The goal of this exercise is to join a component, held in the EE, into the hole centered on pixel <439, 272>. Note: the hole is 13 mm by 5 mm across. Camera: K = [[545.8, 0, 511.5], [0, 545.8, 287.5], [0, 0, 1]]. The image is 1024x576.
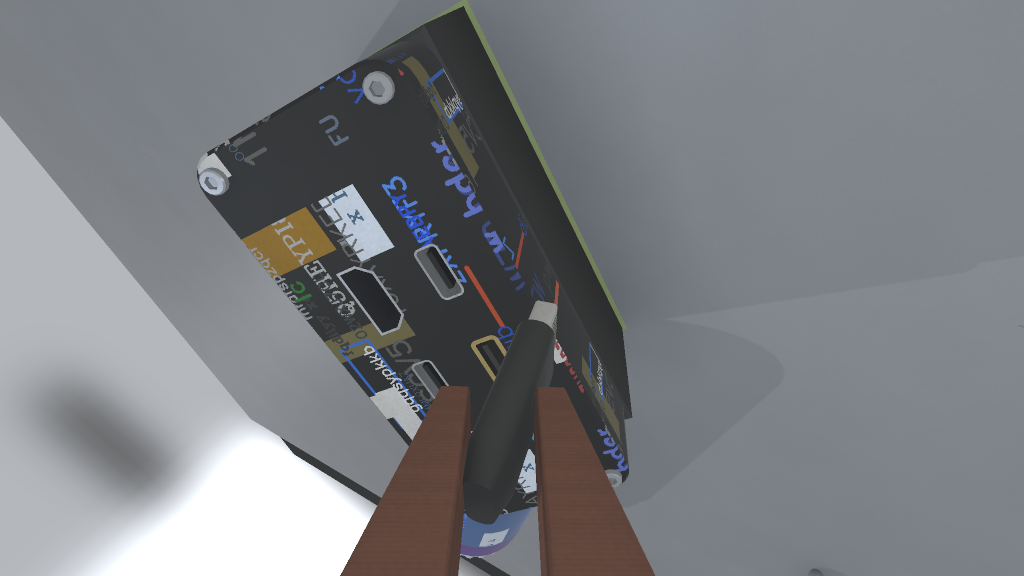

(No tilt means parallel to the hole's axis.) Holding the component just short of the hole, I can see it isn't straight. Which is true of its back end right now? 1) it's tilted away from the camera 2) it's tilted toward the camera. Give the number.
1
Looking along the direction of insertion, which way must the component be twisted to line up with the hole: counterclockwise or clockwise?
counterclockwise
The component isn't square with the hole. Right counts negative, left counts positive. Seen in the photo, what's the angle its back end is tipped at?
8.9°
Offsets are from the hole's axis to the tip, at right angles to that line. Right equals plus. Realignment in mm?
-24.6 mm
